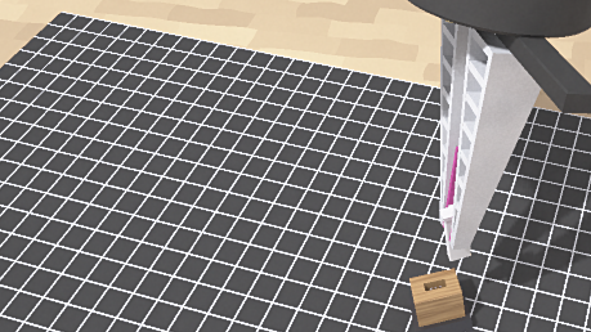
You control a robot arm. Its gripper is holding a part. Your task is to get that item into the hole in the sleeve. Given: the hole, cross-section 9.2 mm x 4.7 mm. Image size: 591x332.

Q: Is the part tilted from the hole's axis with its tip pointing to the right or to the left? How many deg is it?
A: 1 deg left

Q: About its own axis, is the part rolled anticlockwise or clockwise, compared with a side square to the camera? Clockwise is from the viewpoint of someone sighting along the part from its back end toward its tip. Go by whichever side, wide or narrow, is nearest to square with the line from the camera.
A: anticlockwise

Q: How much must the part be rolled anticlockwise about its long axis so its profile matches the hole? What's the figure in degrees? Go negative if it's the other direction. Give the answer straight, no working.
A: -5

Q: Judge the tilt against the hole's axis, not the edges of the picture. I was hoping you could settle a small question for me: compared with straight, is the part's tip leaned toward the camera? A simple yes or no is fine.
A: No

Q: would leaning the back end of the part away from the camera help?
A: yes

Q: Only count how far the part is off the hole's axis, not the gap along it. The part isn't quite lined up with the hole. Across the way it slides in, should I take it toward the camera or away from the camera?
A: toward

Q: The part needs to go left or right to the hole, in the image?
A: Left

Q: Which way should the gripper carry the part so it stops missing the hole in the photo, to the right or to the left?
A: It should carry it to the left.

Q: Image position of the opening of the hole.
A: [435, 285]

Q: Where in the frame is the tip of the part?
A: [459, 254]

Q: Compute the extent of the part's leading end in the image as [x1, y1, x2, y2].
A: [447, 247, 471, 262]

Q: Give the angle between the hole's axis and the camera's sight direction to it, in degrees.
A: 45

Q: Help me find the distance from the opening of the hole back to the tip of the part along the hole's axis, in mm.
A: 13

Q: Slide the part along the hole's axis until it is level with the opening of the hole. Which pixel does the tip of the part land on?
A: [462, 277]
